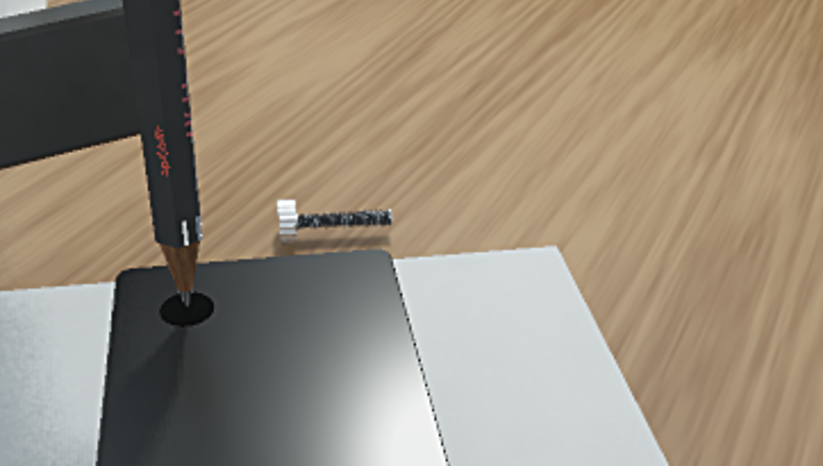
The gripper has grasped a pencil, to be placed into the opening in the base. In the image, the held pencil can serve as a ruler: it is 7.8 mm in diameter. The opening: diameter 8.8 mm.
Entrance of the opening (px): (186, 309)
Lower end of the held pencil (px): (187, 304)
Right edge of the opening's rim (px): (214, 305)
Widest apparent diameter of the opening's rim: 55 px
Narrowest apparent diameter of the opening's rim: 34 px
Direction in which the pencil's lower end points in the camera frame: [-0.04, 0.76, 0.65]
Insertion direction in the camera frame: [-0.01, 0.79, 0.61]
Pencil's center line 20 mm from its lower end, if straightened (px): (172, 199)
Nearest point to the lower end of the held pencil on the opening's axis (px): (185, 299)
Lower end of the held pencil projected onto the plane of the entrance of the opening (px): (188, 314)

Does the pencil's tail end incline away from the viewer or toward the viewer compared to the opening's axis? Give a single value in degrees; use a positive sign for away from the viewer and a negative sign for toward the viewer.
-3.1

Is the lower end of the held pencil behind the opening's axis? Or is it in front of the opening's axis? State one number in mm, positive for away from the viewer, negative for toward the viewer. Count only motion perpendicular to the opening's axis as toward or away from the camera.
-1.4

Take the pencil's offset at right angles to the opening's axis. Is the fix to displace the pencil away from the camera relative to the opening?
Yes
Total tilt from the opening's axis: 3.3 deg
